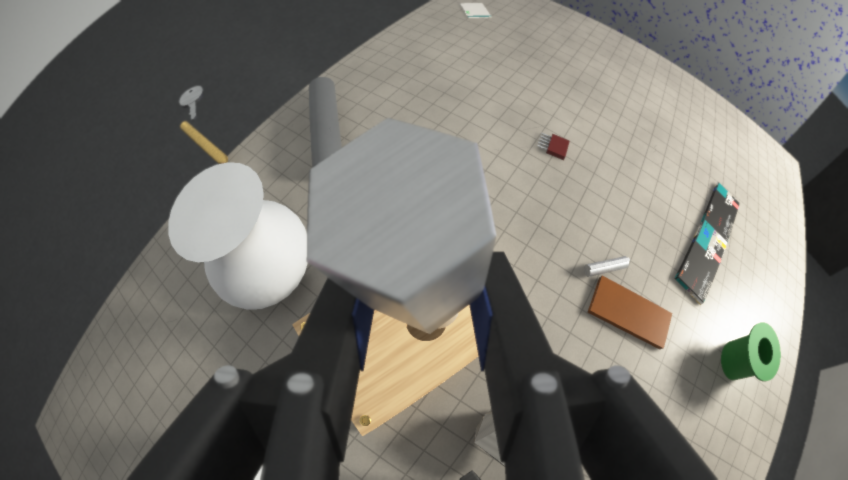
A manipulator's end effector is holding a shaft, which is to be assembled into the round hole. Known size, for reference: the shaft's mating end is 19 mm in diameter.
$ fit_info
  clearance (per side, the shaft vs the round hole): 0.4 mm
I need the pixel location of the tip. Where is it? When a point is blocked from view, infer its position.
[437, 307]
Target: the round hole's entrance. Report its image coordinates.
[426, 321]
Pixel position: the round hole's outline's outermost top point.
[426, 301]
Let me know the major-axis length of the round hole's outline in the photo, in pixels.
41 px
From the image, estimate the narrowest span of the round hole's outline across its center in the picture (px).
40 px
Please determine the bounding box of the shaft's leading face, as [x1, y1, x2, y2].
[420, 290, 455, 324]
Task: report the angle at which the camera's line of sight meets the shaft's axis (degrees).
10 degrees
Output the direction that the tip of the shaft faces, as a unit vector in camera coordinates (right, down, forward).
[0.11, 0.34, 0.94]
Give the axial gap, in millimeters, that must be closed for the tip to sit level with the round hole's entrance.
Hard to tell from nearly end-on: probably 12 to 30 mm. A side view would settle it.
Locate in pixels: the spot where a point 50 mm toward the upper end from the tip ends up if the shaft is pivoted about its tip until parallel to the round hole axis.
[444, 264]
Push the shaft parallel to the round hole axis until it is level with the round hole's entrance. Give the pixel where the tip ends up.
[436, 317]
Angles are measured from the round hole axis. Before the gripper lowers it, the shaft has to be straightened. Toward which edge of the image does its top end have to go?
Right
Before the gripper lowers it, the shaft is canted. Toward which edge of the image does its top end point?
Left
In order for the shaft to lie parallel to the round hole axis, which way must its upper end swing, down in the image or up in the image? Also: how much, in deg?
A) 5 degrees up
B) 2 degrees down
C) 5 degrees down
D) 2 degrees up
A
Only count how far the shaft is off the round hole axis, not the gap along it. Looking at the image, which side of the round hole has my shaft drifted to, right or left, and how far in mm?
Right, 4.7 mm
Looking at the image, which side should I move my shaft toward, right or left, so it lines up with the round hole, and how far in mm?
Left, 4.7 mm
